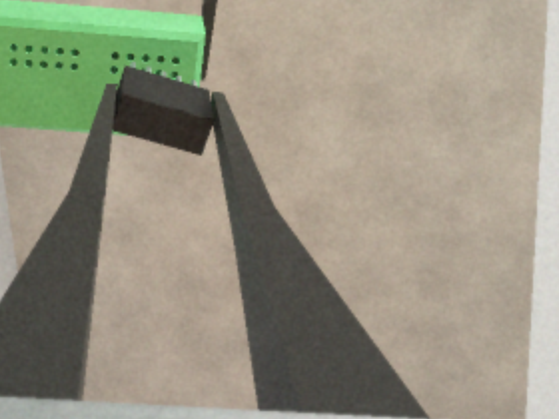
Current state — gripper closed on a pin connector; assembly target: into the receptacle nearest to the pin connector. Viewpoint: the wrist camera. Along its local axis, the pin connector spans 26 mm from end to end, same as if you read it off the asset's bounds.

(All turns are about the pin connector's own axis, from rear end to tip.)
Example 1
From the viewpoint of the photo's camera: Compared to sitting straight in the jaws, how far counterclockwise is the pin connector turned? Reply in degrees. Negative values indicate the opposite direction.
-12

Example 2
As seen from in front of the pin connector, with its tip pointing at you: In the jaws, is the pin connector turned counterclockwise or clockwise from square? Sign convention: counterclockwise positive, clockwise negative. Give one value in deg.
12

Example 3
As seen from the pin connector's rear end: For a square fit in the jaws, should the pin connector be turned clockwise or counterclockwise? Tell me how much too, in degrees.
12° counterclockwise

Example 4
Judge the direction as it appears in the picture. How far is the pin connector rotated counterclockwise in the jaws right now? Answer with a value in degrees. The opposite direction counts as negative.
-12
